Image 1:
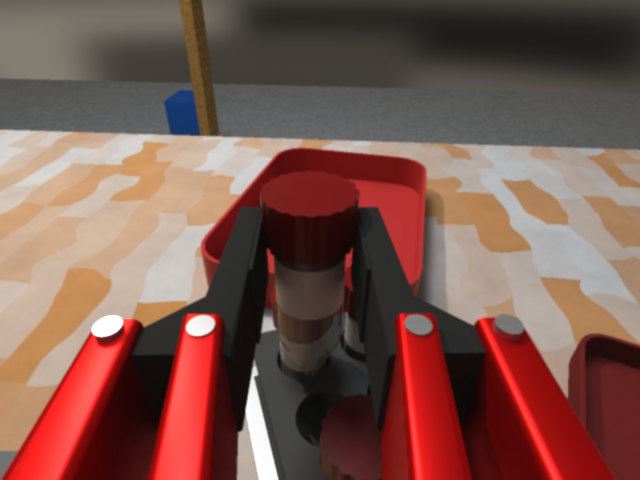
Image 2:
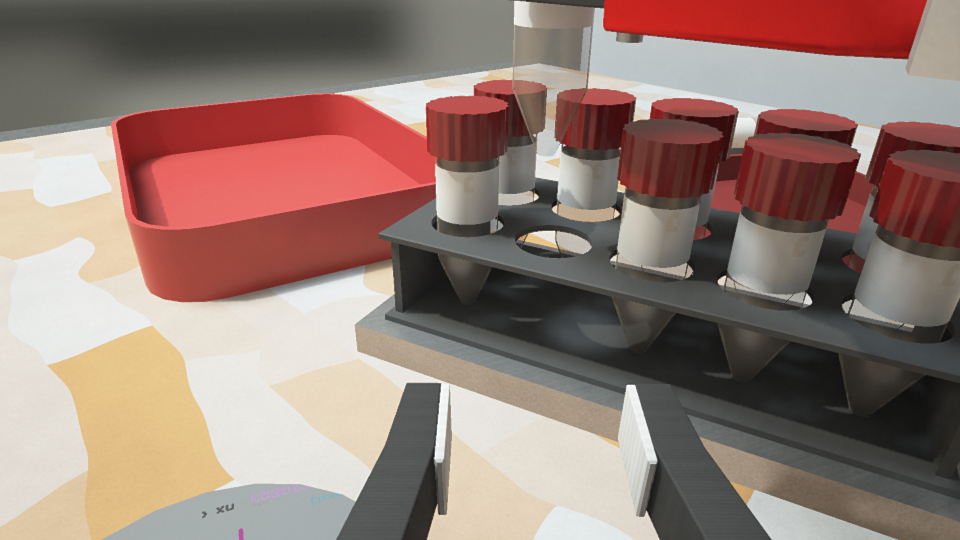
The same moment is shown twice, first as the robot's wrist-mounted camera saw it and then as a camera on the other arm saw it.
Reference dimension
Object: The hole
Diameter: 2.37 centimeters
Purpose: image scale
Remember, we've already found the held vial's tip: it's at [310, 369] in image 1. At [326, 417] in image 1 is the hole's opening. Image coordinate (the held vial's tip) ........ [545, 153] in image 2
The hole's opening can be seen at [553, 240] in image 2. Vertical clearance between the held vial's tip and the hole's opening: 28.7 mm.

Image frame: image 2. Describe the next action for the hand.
Shift the held vial 3.8 mm right and 4.8 mm to the far side. Then slide it straight in.

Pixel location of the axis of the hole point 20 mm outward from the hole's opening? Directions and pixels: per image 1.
[327, 384]

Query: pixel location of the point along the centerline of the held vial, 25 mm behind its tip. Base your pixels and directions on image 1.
[310, 316]

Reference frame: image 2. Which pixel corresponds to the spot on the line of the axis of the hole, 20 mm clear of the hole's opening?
[557, 178]

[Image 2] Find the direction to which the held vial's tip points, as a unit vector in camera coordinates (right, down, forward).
[-0.01, 0.88, 0.47]

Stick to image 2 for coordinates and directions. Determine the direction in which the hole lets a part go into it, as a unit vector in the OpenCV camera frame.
[-0.01, 0.88, 0.47]

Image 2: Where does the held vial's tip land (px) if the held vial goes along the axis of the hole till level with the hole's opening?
[540, 246]

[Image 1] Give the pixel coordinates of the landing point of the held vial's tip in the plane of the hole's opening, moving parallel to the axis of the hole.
[310, 417]
